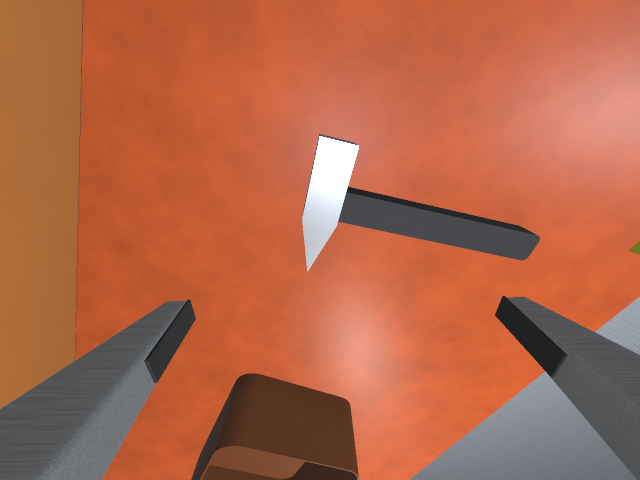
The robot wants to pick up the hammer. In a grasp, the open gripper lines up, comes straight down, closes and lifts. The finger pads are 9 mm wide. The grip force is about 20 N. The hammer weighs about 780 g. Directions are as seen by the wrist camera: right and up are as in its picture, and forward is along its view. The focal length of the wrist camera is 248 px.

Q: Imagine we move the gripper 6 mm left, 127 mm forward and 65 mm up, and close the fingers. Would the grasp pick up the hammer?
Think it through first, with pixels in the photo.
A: Open fingertips: (261, 193) and (386, 192)
Their height above the table: 20 mm
Way in: clear.
The fingers overlap it by 11 mm from their tips.
Width at the pads: 35 mm
Once gripped, the pads press on it about 15° from head-on.
Weight: about 780 g
Center of mass: (335, 199), 7 mm horizontally from the middle of where it's gripped
The pads can hold that.
Answer: Yes
